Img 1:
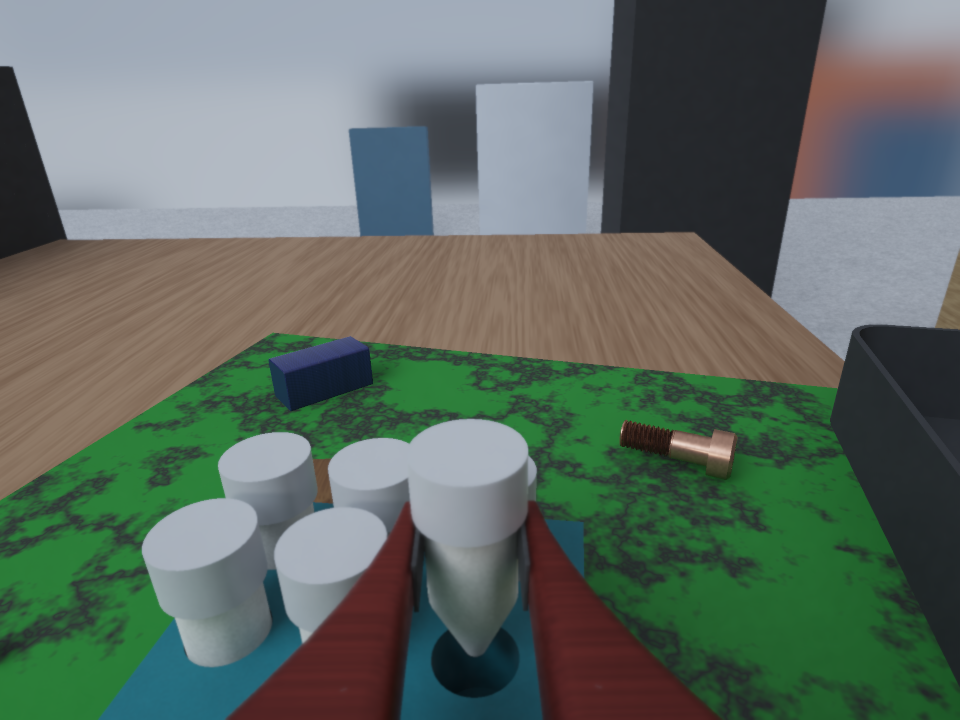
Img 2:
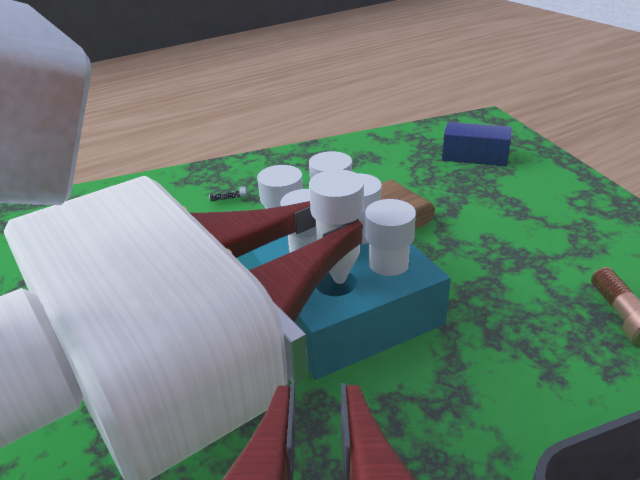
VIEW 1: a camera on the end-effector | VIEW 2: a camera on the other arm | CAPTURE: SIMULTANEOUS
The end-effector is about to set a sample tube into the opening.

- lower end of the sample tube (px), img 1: [475, 647]
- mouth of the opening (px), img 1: [475, 656]
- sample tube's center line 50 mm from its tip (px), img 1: [467, 459]
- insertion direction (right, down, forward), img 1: [0.03, 0.91, 0.42]
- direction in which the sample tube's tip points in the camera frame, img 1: [0.03, 0.91, 0.42]
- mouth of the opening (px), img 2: [335, 282]
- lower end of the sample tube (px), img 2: [339, 280]
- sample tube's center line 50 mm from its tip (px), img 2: [336, 186]
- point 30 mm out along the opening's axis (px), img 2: [333, 229]
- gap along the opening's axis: 0.2 mm
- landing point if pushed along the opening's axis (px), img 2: [339, 280]
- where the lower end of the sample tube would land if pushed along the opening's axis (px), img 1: [475, 647]
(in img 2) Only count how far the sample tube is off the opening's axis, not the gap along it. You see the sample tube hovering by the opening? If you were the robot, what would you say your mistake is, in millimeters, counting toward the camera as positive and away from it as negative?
-1.3 mm
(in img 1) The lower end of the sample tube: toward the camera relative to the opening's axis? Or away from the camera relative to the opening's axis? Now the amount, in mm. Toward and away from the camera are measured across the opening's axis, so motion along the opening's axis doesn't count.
away, 2.3 mm
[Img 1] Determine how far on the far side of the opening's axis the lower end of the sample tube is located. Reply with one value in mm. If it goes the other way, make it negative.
2.3
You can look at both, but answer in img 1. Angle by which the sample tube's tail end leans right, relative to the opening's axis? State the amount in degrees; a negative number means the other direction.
0
